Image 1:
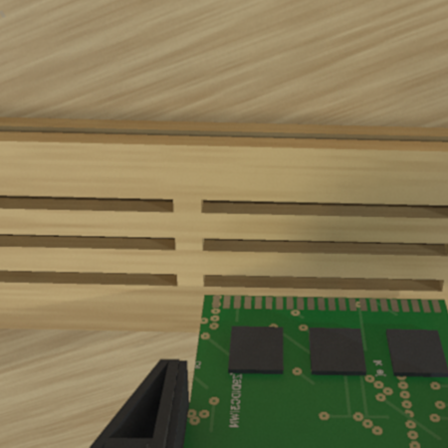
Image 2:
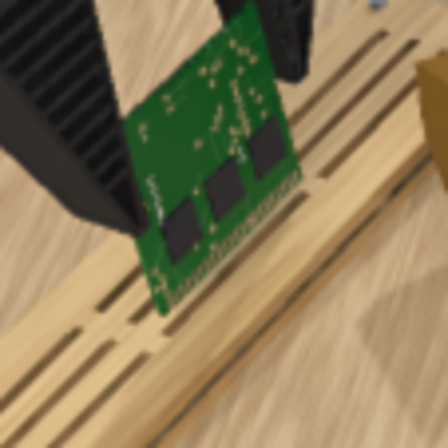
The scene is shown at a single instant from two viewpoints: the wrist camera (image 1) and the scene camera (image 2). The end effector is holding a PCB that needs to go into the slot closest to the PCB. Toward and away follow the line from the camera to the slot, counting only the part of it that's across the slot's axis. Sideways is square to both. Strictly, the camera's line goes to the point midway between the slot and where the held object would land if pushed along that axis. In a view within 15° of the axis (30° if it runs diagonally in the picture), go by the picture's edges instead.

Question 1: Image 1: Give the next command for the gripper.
It's lined up and straight, so guide it straight in.
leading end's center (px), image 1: (324,299)
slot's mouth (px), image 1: (323,283)
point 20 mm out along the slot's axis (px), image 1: (329,355)
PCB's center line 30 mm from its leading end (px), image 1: (334,423)
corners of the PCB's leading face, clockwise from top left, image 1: (206,293), (442,298), (441,305), (206,300)
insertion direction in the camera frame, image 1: [0.00, -0.49, 0.87]
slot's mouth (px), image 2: (237,262)
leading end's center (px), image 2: (232,246)
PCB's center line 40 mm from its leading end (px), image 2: (187,96)
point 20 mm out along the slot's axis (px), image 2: (214,190)
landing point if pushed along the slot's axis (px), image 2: (237,262)
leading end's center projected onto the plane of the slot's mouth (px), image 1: (323,284)

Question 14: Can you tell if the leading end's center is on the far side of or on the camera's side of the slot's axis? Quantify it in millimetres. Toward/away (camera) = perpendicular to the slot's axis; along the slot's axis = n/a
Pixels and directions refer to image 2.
camera's side, 0.2 mm
